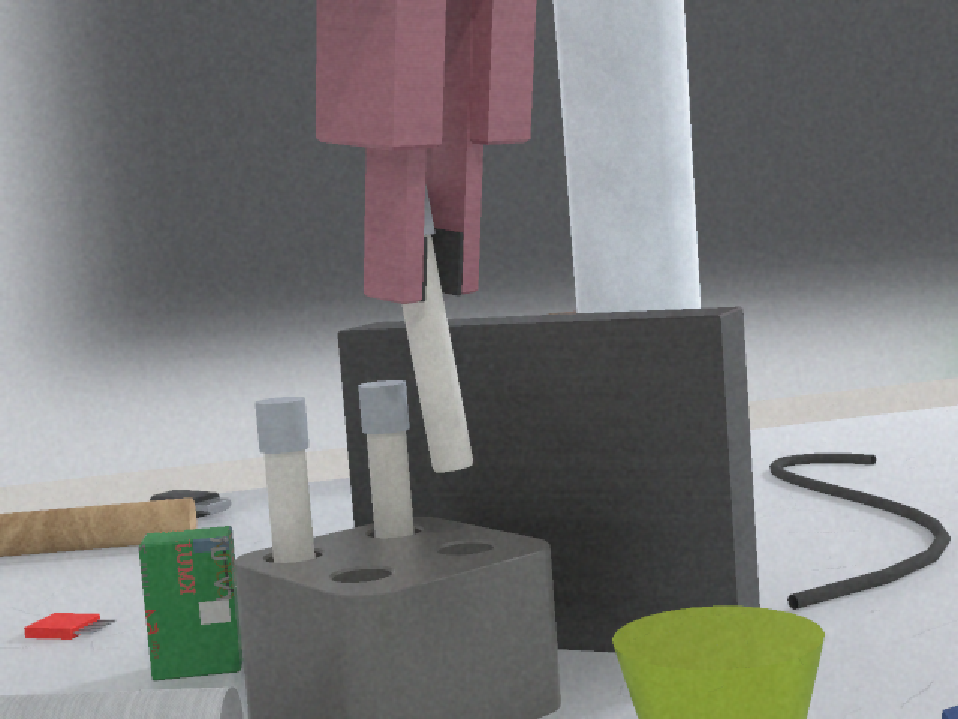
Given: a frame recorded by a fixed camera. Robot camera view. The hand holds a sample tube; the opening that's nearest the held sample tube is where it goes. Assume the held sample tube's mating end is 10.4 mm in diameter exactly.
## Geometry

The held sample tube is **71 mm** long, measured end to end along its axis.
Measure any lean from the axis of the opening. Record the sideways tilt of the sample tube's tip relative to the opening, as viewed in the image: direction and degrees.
Right, 6°

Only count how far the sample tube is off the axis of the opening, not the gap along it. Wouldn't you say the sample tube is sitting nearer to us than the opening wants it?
No

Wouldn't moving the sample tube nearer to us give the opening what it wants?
Yes

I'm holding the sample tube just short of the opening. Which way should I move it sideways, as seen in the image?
Right.

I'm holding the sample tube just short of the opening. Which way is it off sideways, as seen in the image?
Left.
